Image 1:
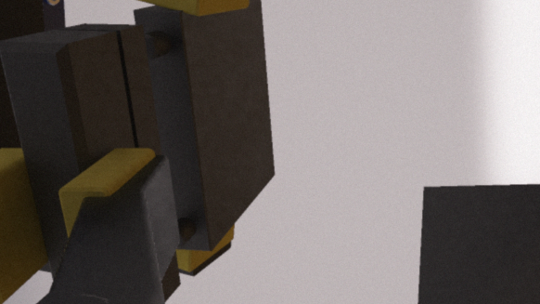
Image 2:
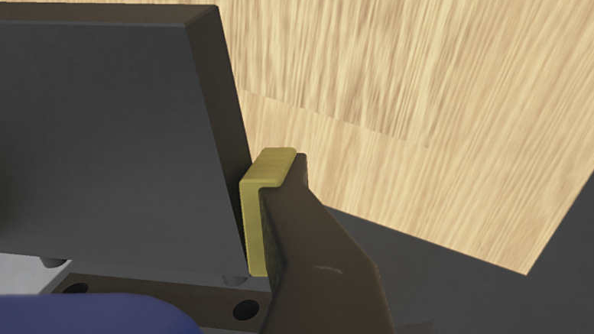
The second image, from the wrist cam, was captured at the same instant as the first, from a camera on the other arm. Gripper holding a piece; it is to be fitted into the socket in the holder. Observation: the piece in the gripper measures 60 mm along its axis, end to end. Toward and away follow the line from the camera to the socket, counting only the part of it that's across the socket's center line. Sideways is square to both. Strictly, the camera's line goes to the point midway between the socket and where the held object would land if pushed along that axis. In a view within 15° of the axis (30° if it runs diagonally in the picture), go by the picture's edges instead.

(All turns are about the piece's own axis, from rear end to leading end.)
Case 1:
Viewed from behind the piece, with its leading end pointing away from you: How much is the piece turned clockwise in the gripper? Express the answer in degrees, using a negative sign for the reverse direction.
+10

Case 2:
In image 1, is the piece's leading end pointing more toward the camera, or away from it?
toward

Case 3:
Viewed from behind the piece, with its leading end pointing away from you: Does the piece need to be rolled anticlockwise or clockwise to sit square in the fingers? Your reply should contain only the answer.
anticlockwise
